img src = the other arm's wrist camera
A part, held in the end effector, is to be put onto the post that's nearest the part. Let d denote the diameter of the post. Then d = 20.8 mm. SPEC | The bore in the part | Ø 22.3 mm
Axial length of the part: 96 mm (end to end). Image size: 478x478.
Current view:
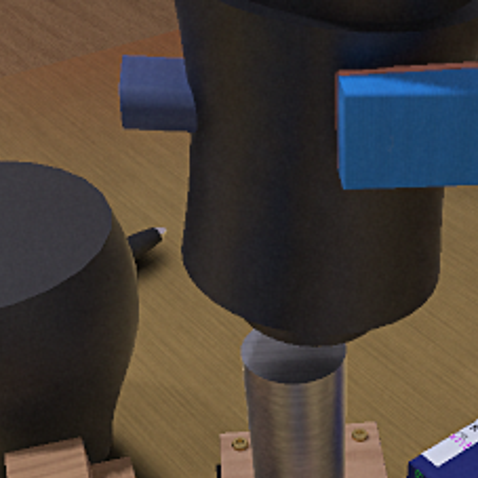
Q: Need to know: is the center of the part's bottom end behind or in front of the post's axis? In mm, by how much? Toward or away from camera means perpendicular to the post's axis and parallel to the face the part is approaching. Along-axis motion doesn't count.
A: 0.2 mm behind
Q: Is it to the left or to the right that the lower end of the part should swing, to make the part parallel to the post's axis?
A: right
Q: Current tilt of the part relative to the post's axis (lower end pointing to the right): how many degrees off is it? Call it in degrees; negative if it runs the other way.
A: -5
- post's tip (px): (293, 349)
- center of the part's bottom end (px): (308, 300)
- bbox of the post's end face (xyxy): [241, 317, 346, 384]
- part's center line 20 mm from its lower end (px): (316, 202)
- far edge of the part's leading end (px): (306, 257)
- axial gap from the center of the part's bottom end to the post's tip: 11.2 mm
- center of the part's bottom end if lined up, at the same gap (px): (291, 301)
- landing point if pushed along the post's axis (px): (310, 347)
